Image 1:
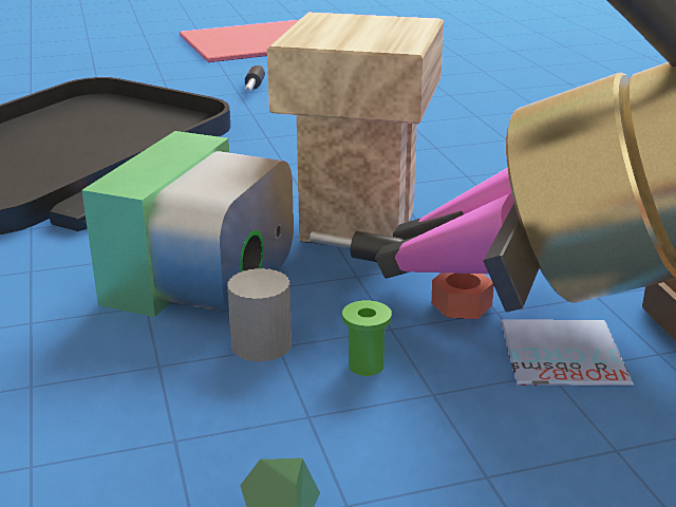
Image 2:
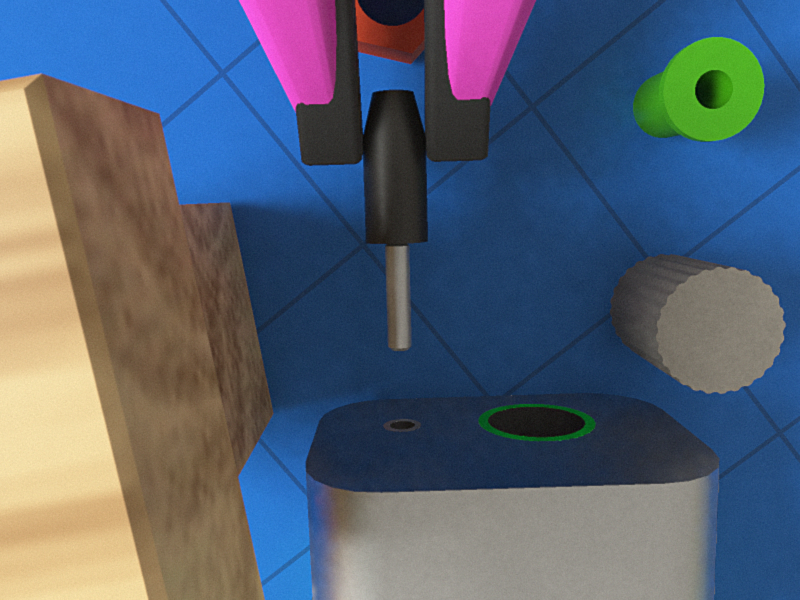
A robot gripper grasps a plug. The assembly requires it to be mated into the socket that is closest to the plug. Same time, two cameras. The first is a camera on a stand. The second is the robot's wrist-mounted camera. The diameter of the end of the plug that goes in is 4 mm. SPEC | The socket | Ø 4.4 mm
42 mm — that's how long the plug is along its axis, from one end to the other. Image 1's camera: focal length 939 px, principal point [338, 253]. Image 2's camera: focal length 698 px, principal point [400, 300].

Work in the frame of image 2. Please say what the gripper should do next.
It's lined up and straight, so guide it straight in.
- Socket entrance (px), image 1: [278, 231]
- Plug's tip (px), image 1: [310, 236]
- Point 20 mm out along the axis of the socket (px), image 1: [326, 239]
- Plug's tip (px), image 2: [399, 349]
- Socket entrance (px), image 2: [402, 425]
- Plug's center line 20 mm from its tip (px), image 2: [396, 229]
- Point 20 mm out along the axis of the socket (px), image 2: [398, 310]
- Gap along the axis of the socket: 13.3 mm
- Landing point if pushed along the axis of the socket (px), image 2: [402, 425]
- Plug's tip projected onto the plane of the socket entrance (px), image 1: [278, 231]
